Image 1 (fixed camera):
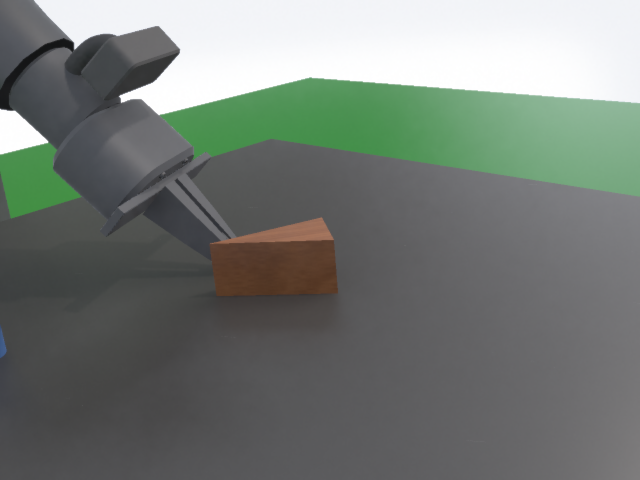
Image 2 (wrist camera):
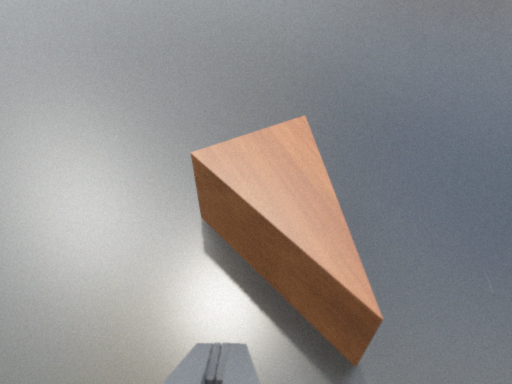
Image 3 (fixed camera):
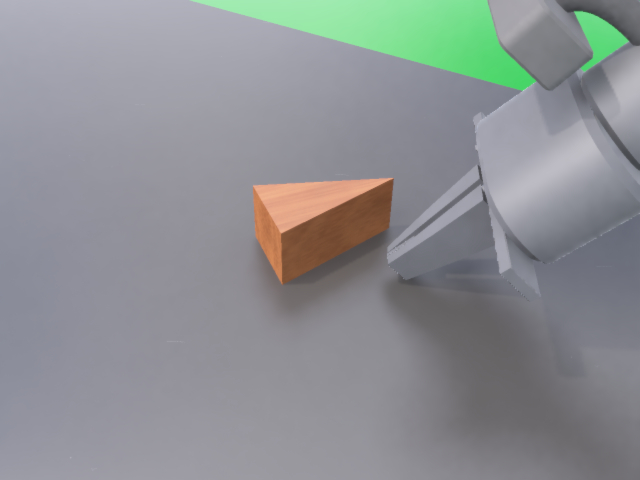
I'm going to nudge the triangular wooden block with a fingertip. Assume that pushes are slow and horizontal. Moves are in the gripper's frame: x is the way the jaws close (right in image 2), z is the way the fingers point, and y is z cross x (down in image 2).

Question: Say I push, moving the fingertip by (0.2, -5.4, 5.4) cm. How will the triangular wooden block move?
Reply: It slides, and turns clockwise by about 30° (seen from above).

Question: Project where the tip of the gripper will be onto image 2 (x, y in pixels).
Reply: (238, 175)

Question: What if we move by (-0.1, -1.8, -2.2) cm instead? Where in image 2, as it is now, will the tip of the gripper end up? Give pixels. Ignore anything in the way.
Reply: (209, 341)
